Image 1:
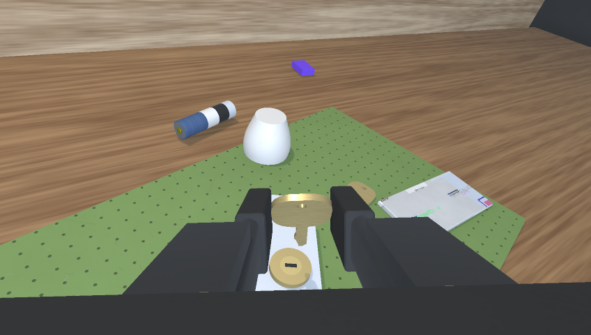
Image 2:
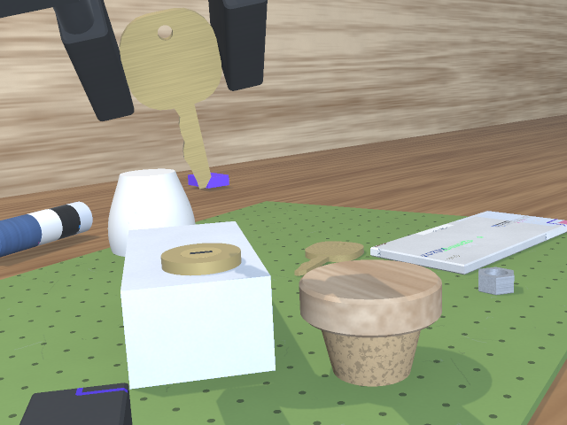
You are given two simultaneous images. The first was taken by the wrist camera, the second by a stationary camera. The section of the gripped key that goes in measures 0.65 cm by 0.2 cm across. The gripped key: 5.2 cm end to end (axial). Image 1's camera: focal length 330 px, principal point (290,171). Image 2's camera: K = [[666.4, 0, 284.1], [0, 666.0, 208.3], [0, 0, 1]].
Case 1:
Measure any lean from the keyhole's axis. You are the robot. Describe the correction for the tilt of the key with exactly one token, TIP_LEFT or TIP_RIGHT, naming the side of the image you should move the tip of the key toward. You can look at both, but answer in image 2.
TIP_LEFT
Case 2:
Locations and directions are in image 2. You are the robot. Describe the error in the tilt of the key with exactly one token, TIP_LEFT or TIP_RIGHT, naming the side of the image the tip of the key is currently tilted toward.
TIP_RIGHT
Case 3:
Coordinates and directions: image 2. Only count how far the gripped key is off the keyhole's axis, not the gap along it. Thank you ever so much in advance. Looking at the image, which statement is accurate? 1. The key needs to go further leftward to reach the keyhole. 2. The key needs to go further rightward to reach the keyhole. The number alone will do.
1
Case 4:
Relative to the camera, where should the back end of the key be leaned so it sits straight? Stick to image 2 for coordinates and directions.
Away from the camera
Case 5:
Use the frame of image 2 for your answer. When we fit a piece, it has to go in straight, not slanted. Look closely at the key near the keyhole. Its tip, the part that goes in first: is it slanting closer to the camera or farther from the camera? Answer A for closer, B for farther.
B
